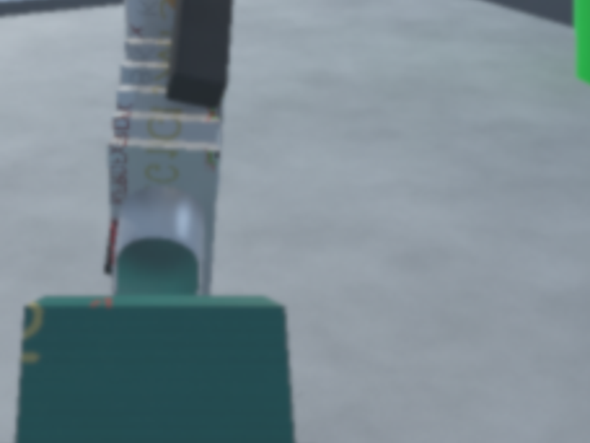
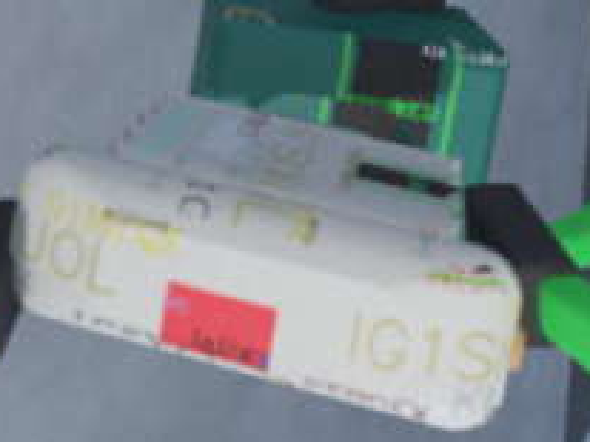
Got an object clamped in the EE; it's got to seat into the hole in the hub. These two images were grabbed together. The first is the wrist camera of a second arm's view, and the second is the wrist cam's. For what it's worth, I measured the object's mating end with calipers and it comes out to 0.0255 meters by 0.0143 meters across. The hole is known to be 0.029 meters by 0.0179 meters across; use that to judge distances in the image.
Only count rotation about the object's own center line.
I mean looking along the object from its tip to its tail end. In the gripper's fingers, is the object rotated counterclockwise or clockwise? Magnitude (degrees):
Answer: Counterclockwise, 12.3°
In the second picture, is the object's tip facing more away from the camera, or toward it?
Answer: Away
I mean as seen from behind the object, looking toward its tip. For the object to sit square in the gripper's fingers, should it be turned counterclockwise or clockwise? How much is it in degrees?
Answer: Counterclockwise, 12.3°
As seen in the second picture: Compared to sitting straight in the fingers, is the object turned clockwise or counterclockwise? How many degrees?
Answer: Clockwise, 12.3°
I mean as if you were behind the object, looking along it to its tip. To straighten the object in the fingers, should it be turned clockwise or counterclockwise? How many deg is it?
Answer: Counterclockwise, 12.3°
